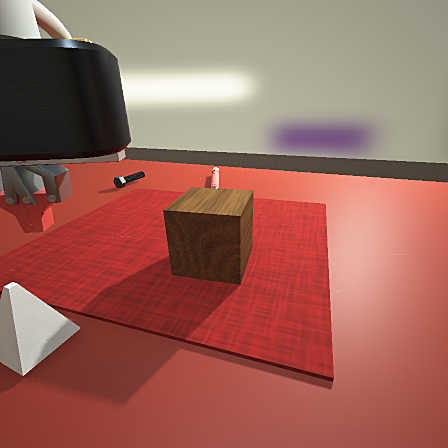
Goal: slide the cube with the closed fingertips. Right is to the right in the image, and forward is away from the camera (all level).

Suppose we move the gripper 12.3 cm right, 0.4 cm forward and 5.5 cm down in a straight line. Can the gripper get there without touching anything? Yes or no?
No
